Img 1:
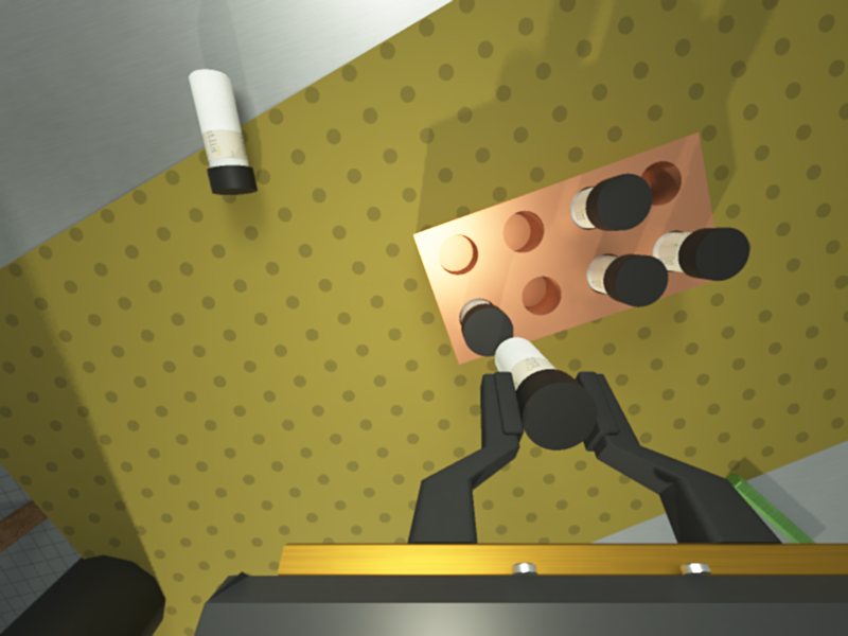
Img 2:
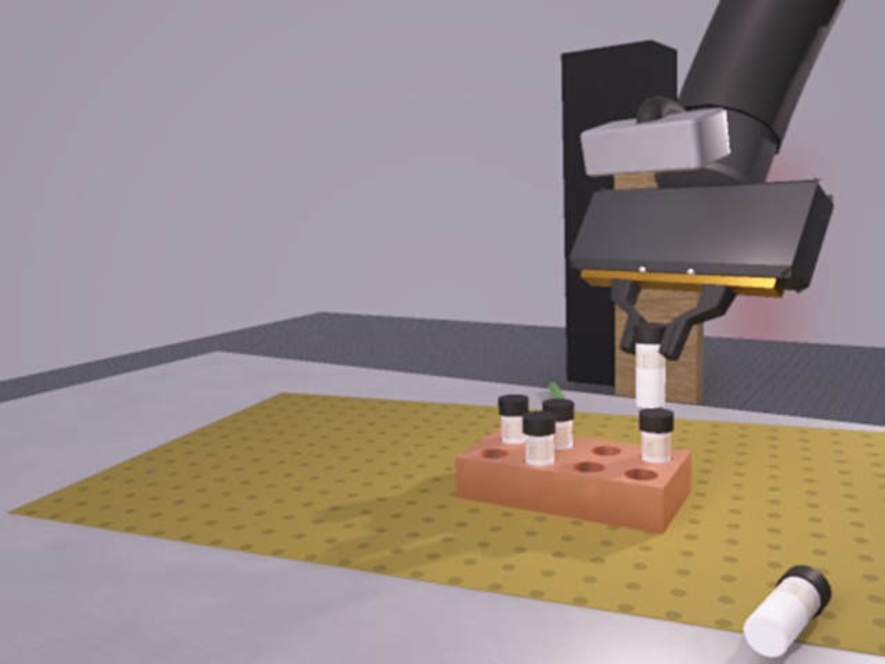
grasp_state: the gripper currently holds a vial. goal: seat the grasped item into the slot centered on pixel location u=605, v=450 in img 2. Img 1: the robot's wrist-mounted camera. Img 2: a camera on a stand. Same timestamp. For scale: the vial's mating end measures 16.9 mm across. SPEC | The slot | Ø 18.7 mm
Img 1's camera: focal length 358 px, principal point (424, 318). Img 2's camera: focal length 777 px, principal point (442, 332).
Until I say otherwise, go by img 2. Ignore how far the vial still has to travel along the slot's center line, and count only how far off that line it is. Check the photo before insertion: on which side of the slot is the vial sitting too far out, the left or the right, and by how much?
The right, 26.8 mm
